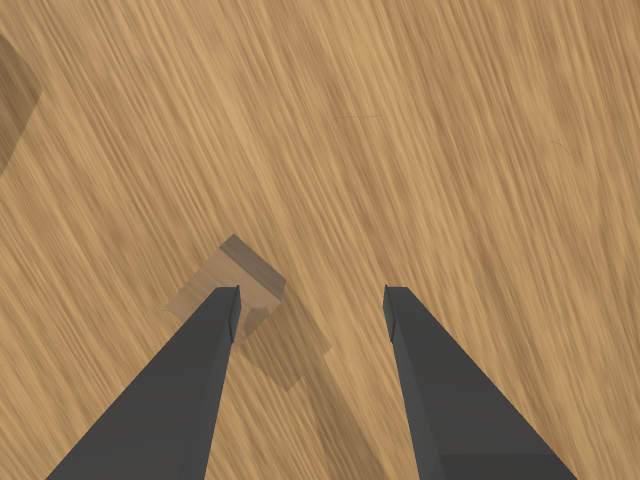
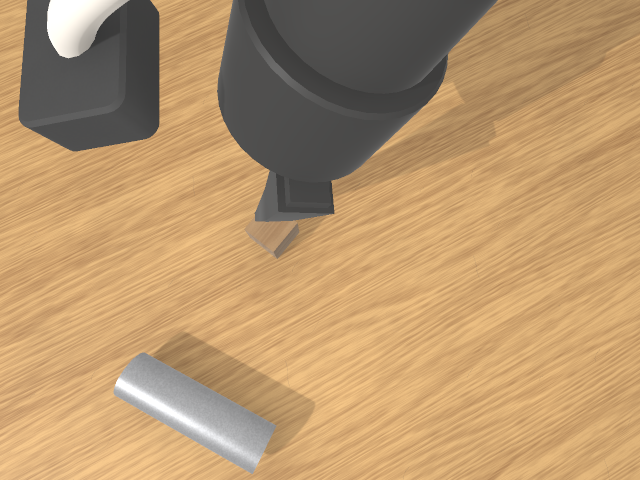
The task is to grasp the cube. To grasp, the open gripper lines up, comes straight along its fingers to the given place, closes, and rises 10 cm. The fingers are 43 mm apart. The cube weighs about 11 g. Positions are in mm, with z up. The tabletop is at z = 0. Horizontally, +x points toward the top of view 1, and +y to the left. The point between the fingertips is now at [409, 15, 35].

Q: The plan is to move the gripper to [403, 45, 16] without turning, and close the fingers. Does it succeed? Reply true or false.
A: true

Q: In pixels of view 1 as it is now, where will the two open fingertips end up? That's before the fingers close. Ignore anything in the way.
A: [165, 297] and [290, 296]

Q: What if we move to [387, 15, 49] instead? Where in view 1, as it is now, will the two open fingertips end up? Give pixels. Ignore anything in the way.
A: [234, 387] and [390, 386]

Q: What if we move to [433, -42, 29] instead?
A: [429, 213] and [568, 213]

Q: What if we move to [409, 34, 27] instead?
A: [185, 288] and [320, 288]
